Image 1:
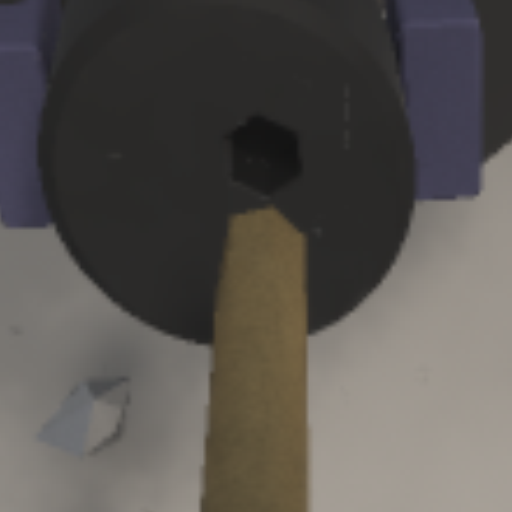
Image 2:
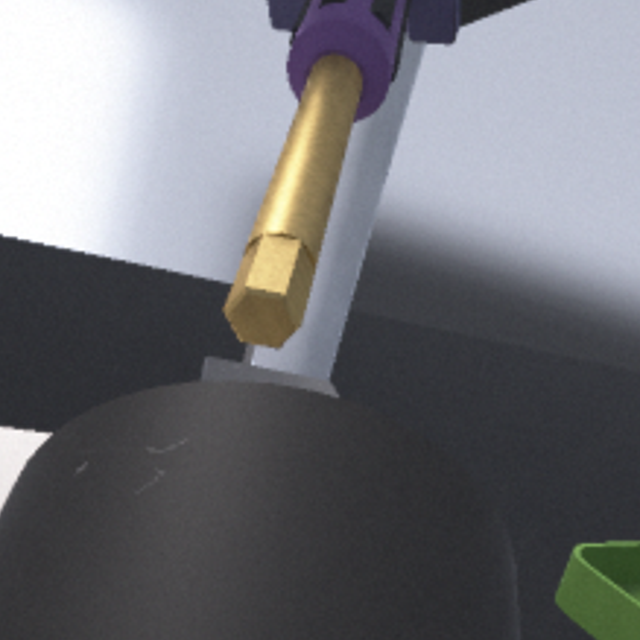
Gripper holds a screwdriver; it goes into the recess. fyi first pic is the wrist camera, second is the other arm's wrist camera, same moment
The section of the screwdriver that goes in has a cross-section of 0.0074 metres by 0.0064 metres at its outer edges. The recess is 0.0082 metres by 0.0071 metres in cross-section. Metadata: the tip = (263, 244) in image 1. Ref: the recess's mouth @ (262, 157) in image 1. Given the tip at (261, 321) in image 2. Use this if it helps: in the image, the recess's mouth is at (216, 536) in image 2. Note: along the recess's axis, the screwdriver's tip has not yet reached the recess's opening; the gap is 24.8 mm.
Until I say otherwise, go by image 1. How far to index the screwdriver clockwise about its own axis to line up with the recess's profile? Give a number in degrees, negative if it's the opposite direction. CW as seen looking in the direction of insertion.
-20
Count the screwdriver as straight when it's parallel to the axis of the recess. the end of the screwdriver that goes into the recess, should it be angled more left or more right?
left
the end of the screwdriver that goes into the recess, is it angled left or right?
right
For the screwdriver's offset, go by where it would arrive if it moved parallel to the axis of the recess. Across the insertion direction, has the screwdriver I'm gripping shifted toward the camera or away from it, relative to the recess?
It has shifted toward the camera.
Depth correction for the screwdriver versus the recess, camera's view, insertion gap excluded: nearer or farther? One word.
farther
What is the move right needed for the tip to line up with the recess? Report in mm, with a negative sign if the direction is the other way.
0
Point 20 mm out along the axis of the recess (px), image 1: (266, 248)
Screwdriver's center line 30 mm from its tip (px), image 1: (257, 427)
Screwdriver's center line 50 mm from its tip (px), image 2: (328, 106)
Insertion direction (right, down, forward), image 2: [-0.03, 0.66, -0.75]
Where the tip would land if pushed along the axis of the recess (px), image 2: (211, 511)
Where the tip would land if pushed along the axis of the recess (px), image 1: (259, 130)
